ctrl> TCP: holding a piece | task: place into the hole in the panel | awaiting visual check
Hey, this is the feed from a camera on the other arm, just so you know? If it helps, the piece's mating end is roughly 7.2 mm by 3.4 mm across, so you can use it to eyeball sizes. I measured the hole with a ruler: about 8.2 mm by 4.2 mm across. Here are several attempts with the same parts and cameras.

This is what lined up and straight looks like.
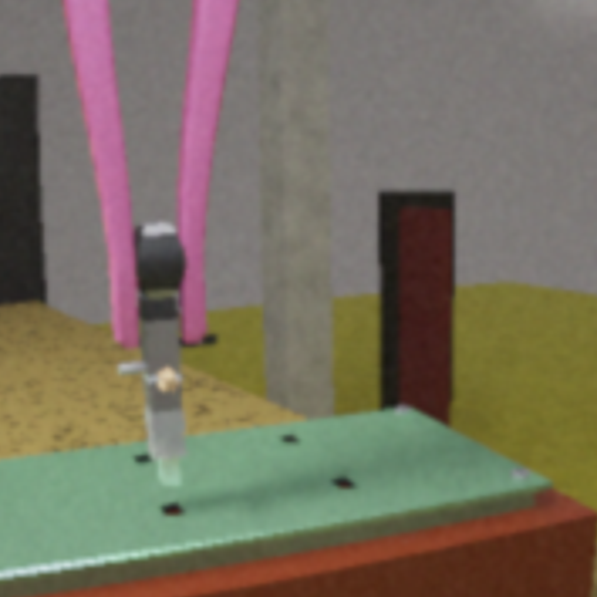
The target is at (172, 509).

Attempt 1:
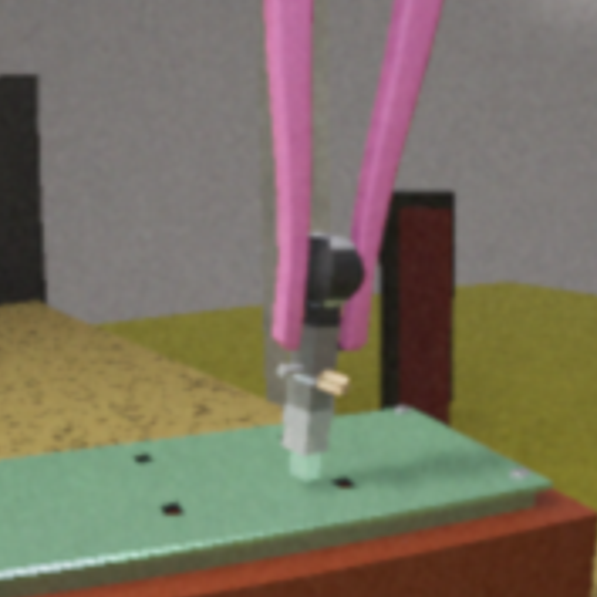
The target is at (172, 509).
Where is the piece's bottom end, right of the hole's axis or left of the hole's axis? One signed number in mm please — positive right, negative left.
30
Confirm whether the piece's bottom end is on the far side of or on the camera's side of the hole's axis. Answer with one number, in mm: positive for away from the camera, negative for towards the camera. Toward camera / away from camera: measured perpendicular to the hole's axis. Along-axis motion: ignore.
9
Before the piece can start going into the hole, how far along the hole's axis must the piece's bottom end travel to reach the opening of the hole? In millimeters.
3 mm

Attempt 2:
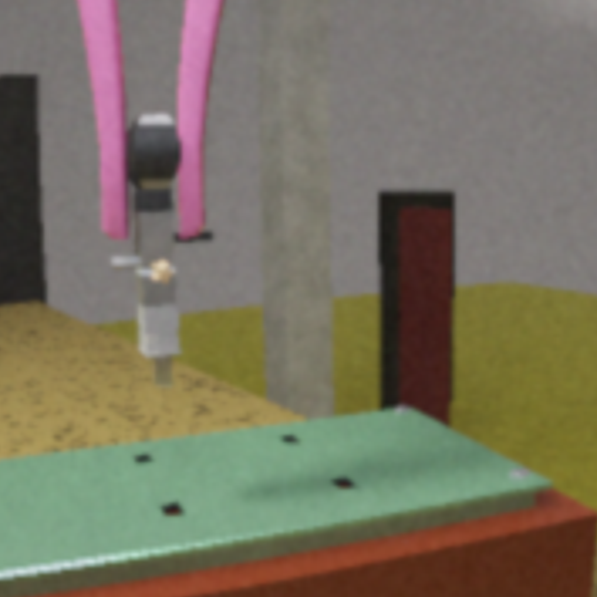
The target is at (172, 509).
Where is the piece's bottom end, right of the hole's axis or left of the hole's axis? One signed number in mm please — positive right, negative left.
0
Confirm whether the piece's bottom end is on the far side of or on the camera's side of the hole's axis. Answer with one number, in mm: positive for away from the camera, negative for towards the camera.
0
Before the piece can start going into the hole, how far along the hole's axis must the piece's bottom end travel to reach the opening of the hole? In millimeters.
28 mm

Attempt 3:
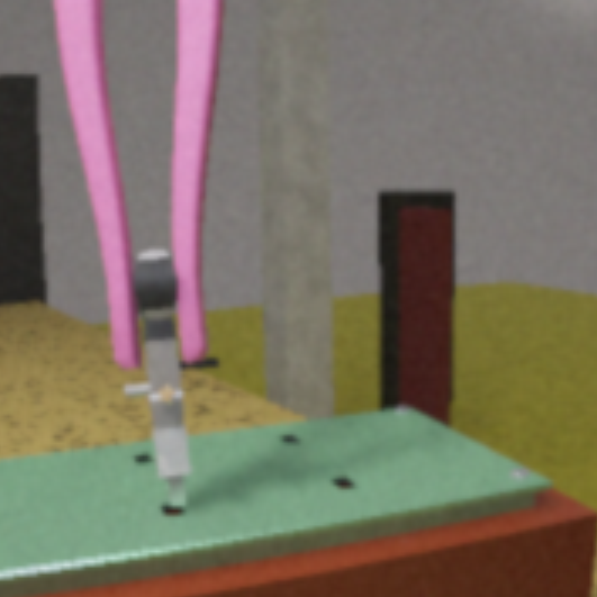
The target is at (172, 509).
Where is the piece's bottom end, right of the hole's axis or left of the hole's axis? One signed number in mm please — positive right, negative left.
1
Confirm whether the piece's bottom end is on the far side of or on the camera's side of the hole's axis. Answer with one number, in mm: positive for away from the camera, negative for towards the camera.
0
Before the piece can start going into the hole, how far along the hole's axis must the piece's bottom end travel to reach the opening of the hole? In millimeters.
1 mm

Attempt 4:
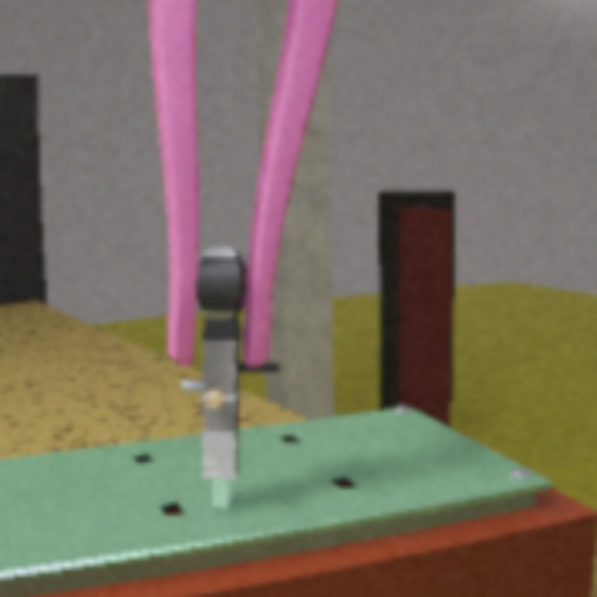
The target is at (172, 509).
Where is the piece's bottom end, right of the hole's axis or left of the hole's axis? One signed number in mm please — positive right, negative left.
11
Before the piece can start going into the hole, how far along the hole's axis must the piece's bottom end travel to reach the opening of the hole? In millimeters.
1 mm

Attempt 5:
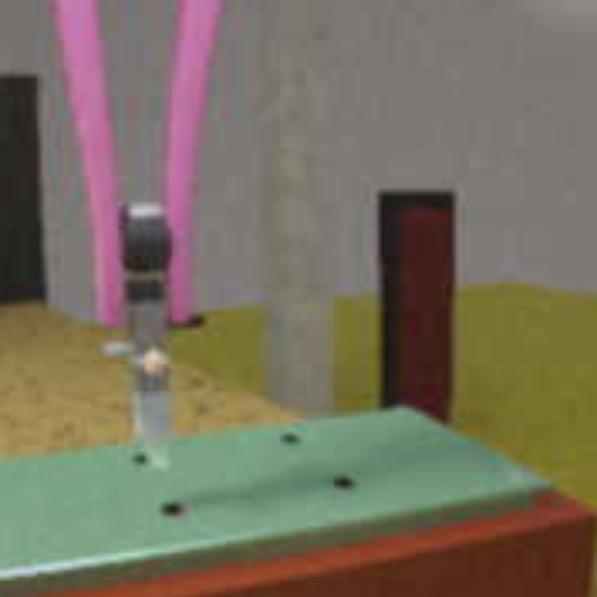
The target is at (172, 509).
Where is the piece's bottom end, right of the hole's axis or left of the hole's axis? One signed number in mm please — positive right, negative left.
-2
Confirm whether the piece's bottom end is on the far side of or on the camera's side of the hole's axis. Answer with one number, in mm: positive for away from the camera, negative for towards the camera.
1
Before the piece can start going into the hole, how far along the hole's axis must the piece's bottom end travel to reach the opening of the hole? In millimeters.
10 mm

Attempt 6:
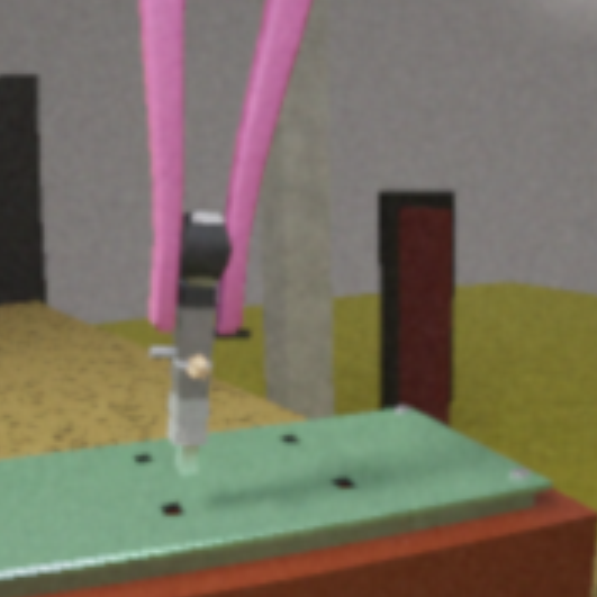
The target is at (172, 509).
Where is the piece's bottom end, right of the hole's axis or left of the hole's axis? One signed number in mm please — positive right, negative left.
4
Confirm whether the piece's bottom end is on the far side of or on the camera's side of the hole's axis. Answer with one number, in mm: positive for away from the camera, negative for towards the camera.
1
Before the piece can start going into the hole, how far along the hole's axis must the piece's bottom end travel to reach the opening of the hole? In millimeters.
9 mm

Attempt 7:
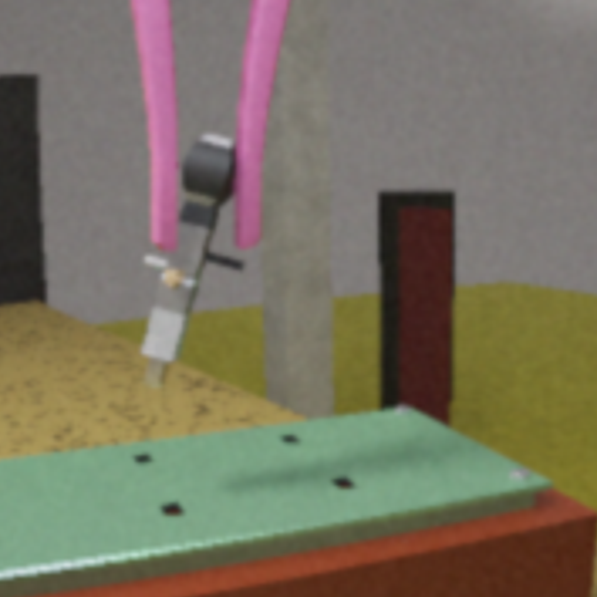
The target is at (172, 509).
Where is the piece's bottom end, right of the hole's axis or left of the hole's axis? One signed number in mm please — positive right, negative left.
-2
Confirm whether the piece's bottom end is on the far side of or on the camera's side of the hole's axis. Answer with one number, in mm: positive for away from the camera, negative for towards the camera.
7
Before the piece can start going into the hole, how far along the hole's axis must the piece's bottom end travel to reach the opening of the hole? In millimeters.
26 mm
